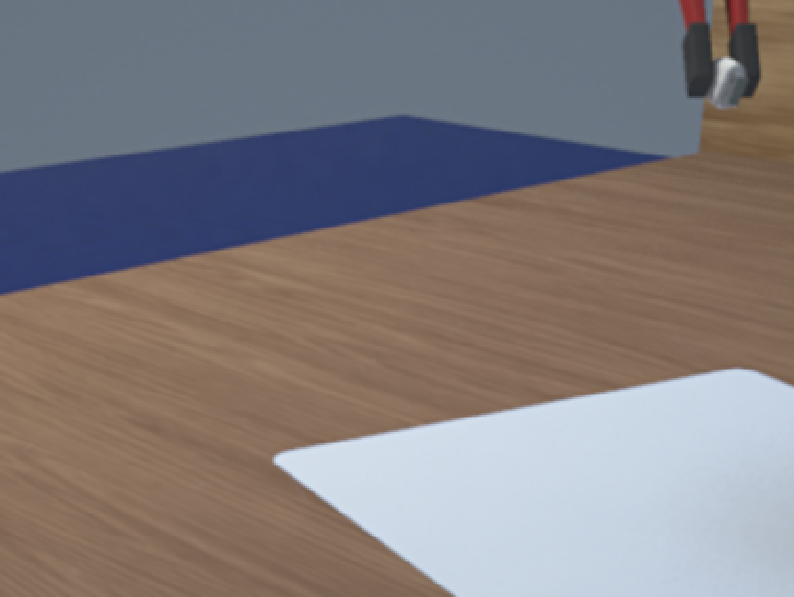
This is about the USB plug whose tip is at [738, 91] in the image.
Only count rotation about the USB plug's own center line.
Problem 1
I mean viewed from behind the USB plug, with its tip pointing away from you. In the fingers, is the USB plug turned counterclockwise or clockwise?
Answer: Counterclockwise
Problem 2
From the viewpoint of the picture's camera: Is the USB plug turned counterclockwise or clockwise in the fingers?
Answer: Clockwise
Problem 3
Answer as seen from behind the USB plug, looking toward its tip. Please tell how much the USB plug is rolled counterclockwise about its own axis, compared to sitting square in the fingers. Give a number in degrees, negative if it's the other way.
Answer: 18
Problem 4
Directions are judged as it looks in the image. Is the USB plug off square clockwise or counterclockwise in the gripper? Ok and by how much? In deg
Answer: Clockwise, 18°
